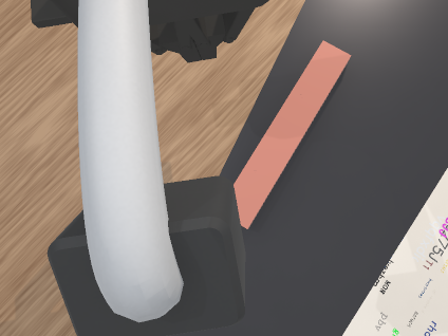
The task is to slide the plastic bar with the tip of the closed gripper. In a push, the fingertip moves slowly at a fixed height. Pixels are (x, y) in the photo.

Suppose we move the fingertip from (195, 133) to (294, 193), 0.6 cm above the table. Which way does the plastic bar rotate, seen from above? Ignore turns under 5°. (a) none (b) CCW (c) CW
b
